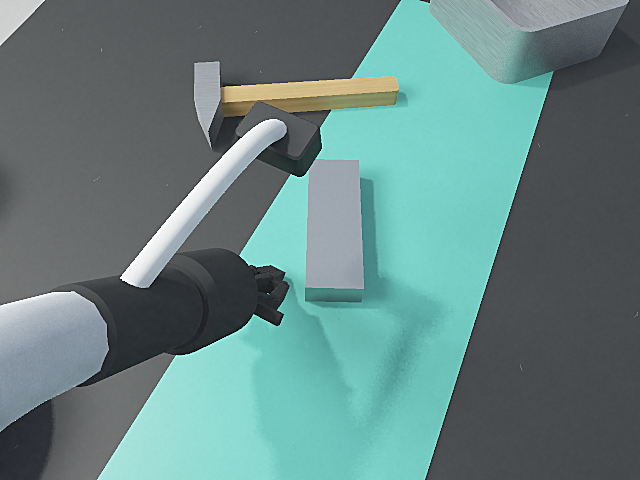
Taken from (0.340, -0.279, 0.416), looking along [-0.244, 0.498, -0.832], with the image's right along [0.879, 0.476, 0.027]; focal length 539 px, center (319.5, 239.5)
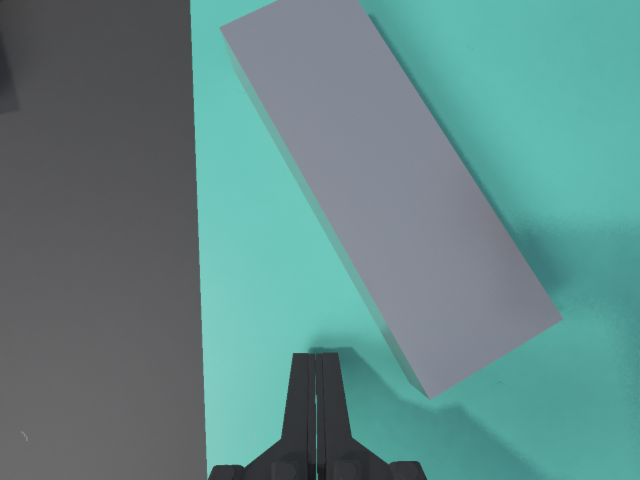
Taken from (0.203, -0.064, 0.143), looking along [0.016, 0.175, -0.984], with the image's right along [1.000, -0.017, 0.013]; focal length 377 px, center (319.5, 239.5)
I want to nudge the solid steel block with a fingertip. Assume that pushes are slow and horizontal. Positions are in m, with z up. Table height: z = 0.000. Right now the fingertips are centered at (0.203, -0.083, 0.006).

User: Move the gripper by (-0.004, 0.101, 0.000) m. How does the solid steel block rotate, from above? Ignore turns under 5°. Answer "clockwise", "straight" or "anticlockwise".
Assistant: clockwise
